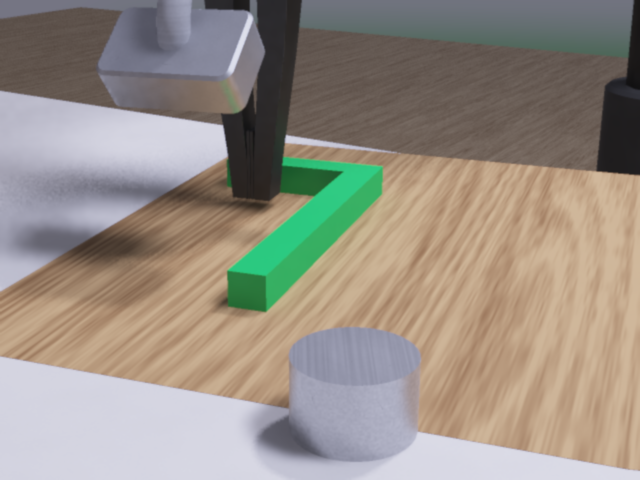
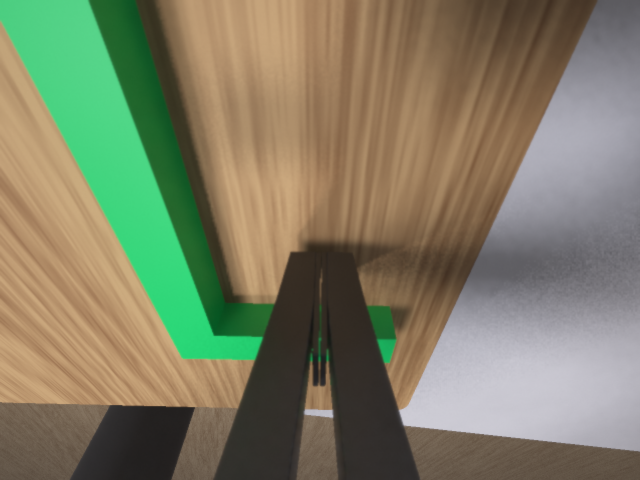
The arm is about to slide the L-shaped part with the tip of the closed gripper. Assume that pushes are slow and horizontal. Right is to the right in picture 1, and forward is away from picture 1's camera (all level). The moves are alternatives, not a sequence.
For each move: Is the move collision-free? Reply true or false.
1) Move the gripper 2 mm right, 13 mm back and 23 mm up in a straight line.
true
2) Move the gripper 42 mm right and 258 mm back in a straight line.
false
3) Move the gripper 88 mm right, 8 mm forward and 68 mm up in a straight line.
true
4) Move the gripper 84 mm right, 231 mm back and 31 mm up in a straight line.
false
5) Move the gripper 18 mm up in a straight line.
true
